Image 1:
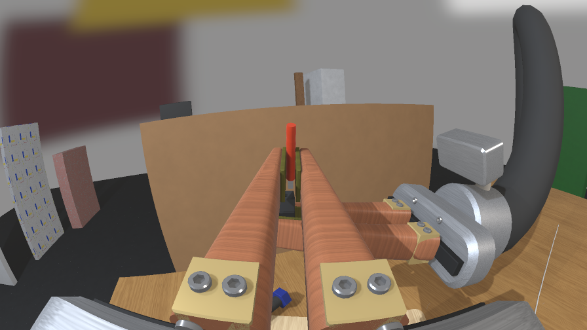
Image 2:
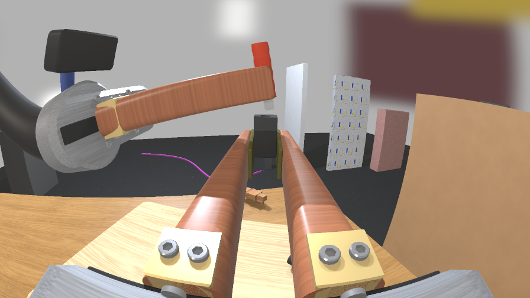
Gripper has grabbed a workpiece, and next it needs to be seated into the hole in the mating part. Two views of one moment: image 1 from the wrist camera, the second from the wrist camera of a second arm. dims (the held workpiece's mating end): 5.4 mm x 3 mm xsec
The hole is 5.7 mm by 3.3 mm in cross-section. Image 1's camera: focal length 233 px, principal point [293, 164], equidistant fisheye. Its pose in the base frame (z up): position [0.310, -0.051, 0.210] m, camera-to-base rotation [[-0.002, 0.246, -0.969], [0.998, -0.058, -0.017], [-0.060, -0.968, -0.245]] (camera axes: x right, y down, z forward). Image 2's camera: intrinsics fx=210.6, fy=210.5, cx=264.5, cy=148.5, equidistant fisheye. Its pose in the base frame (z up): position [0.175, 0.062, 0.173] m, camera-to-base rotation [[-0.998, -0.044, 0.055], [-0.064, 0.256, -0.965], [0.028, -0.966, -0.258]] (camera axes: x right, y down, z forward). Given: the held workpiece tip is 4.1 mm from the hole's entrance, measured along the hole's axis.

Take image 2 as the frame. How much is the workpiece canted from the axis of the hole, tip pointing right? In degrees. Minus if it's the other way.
9

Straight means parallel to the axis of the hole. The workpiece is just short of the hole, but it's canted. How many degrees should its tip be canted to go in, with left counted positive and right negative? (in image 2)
+9°

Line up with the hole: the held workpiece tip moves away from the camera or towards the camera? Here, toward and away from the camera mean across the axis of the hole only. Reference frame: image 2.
away

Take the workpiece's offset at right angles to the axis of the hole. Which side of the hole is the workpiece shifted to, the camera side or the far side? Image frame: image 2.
The camera side, 3 mm.

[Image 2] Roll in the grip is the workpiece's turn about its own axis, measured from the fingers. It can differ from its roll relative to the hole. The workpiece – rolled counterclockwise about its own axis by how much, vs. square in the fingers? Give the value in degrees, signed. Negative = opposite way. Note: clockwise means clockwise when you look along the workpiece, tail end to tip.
2

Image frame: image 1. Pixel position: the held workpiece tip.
[290, 187]

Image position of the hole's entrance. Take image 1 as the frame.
[285, 195]

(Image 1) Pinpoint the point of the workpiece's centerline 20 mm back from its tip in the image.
[290, 155]

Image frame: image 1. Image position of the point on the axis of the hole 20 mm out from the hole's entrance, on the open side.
[284, 162]

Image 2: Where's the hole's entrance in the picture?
[265, 115]

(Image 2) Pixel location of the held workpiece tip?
[269, 109]

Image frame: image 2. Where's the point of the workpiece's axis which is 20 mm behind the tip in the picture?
[264, 74]

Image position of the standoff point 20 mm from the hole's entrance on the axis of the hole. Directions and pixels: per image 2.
[266, 81]

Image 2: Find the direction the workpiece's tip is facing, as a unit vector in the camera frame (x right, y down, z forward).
[0.15, 0.94, 0.32]

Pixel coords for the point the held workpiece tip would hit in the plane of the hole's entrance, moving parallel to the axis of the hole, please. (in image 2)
[269, 116]

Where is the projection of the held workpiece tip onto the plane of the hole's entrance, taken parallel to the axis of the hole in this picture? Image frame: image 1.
[290, 193]
